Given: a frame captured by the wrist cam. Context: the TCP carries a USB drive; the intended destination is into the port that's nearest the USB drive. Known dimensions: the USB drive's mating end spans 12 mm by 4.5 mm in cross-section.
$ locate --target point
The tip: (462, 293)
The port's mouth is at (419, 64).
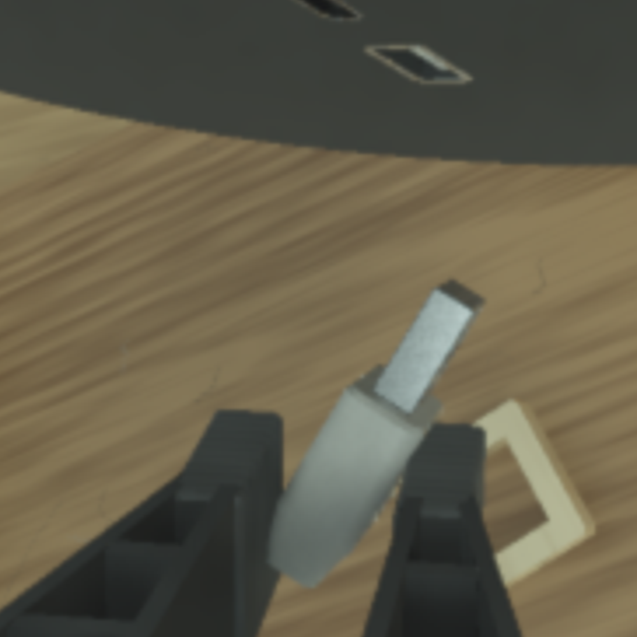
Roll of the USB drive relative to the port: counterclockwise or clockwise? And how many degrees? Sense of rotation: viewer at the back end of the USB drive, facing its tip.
Clockwise, 19 degrees
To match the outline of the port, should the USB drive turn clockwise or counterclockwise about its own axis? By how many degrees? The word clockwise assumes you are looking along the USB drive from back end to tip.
Counterclockwise, 19 degrees
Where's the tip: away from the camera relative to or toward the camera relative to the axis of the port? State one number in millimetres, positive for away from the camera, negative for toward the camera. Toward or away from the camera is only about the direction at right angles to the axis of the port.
2.5
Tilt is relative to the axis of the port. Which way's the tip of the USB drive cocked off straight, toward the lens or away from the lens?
Toward
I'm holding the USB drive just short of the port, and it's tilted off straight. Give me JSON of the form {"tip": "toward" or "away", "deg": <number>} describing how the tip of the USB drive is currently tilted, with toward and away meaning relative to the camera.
{"tip": "toward", "deg": 14}
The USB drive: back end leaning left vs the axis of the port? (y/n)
Yes
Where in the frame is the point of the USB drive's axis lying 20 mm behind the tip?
(358, 462)
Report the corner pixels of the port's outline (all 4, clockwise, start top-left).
(370, 48), (417, 47), (466, 79), (421, 79)
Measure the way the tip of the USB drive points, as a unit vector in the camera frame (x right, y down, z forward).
[0.52, -0.85, -0.02]
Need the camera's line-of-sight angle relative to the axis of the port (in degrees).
76 degrees
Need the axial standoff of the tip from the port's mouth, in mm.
22.5 mm
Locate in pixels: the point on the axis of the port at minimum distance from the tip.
(400, 285)
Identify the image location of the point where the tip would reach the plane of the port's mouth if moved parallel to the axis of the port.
(479, 75)
